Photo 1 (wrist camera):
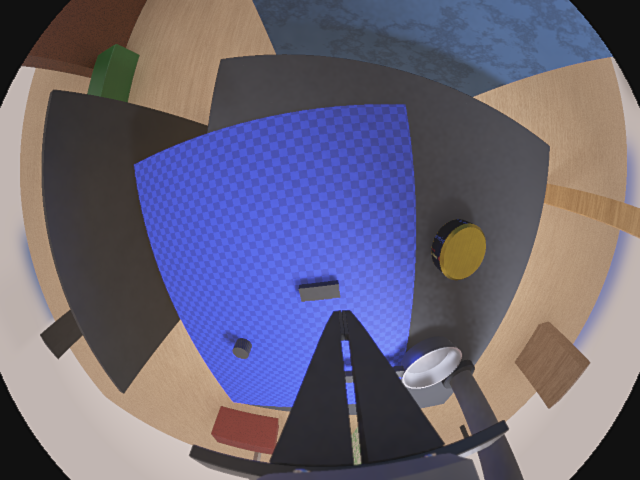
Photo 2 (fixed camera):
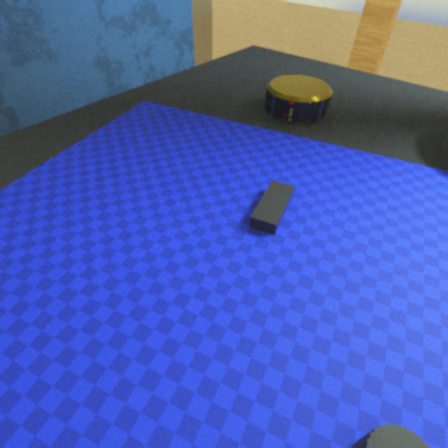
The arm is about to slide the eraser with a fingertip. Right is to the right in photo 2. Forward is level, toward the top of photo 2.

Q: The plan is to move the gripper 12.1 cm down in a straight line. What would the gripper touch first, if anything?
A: Nothing
